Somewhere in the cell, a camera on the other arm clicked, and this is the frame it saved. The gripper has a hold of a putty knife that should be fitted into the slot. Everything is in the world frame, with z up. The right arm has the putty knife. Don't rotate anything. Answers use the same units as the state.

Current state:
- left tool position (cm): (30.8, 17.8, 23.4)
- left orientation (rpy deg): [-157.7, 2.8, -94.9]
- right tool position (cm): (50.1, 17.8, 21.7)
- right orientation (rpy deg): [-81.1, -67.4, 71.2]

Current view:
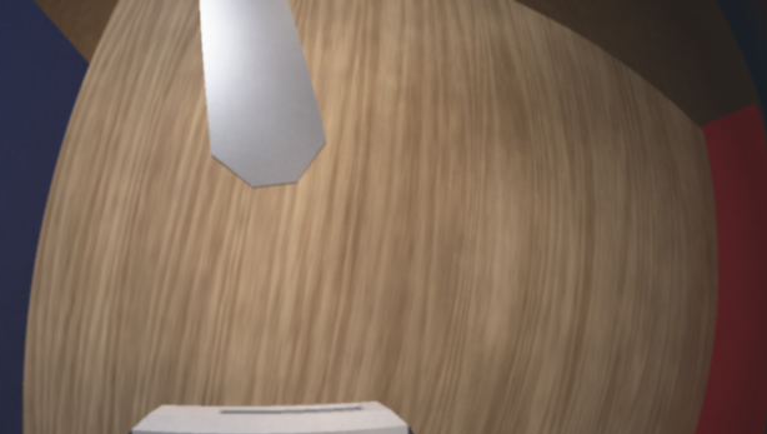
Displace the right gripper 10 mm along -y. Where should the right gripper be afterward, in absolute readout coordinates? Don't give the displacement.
(50.1, 16.8, 21.7)
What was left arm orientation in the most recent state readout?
[-157.7, 2.8, -94.9]
